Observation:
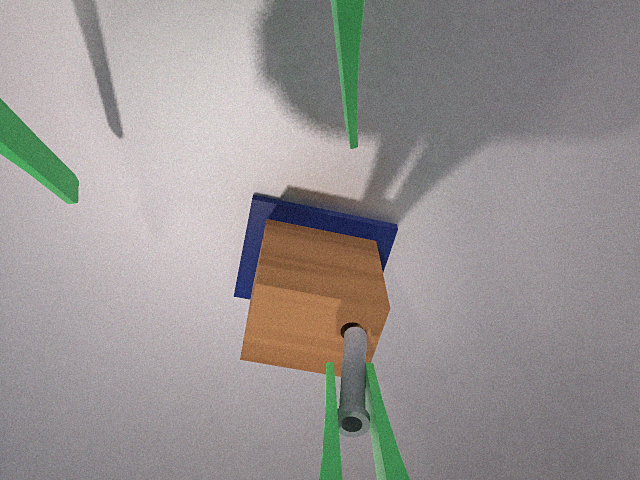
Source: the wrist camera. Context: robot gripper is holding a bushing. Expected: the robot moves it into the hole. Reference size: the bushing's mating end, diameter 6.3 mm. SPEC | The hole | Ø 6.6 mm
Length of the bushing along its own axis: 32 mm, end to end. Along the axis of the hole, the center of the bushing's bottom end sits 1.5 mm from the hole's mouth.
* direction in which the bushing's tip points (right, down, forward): [0.09, -0.48, 0.87]
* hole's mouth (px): [351, 331]
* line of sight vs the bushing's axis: 38.8°
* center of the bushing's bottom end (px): [355, 335]
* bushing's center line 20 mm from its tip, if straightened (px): [360, 386]
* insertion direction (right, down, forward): [-0.01, -0.48, 0.88]
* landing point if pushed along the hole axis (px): [354, 332]
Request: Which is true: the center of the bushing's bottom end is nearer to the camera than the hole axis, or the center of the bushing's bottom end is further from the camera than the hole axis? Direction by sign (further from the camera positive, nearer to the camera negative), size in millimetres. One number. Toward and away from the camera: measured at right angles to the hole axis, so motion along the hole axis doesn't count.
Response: 0.4
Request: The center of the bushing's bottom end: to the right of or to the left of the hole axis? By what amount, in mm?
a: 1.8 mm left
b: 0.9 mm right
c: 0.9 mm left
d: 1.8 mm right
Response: b
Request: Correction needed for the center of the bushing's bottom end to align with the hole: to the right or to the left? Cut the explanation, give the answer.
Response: left
